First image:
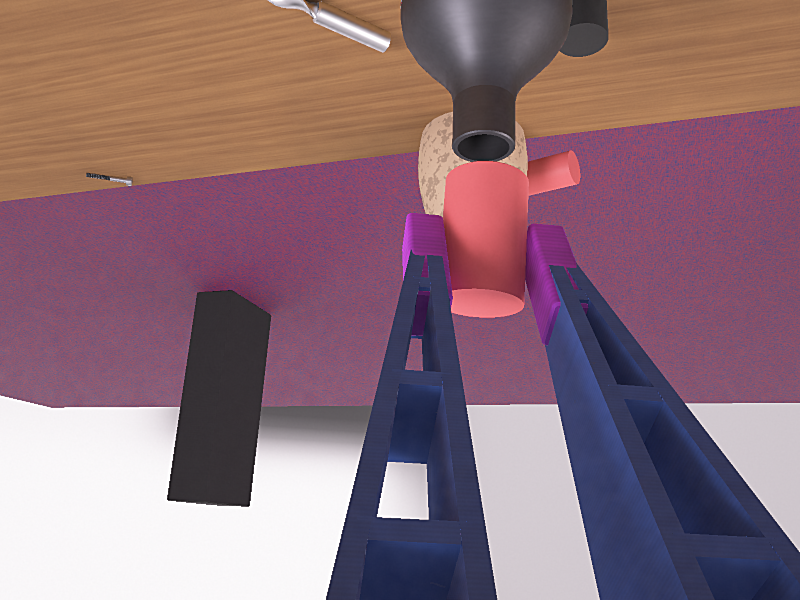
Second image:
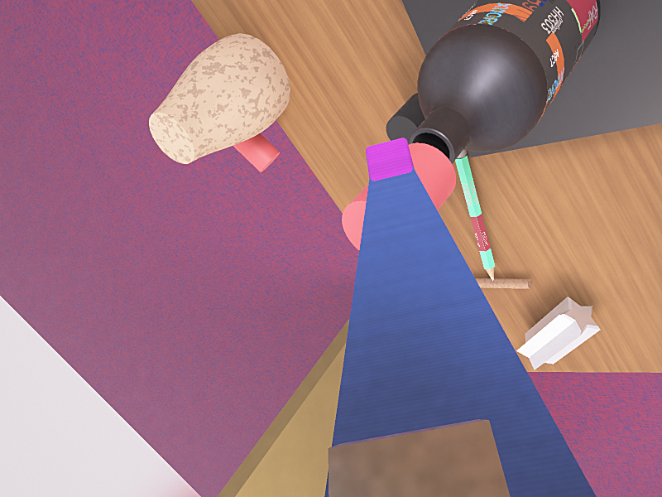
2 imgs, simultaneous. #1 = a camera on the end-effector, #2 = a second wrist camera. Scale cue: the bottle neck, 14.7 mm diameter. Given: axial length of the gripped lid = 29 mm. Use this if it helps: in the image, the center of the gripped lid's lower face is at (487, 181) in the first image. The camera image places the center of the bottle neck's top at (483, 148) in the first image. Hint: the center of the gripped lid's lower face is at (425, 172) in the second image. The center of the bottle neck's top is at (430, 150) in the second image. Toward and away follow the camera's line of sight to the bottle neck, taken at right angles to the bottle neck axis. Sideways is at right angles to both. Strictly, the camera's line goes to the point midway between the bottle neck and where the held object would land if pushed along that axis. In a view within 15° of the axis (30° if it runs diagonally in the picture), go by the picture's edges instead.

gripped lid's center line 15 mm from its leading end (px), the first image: (483, 242)
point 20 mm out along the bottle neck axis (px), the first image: (482, 226)
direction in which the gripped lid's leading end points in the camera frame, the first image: [0.09, -0.94, 0.32]
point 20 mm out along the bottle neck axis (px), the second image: (398, 189)
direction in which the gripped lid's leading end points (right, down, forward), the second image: [0.54, -0.59, 0.60]
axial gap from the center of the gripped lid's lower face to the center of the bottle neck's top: 10.4 mm
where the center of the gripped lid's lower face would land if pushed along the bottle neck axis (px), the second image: (441, 152)
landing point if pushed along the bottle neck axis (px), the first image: (487, 140)

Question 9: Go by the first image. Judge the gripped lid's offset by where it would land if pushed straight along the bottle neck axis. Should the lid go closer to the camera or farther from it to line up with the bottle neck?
Farther

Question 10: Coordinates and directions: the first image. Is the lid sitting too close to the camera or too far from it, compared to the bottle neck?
Too close

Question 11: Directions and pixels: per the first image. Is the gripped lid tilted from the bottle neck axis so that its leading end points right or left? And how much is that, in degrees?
2° right

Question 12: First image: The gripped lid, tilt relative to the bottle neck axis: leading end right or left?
right

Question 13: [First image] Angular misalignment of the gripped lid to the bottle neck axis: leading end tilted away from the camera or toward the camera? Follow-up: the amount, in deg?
1° away

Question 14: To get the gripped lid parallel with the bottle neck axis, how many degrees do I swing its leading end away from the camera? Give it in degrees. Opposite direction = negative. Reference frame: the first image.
-1

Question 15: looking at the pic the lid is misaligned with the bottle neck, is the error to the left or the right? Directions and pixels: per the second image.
to the right

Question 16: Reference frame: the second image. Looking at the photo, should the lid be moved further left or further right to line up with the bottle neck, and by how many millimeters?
Further left, 2.7 mm

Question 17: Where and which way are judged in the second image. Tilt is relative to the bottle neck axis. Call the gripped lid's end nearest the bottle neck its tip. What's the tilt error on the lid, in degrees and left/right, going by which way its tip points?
2° right

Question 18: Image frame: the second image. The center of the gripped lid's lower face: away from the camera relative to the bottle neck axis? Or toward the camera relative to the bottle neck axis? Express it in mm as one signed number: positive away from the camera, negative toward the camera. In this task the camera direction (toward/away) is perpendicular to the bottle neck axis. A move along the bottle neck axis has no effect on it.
-2.1

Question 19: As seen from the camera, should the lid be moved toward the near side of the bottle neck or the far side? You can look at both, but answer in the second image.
far

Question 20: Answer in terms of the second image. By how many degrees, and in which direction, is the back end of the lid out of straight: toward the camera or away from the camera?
2°, toward the camera

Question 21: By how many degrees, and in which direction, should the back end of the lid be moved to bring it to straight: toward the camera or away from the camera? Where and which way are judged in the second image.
2°, away from the camera
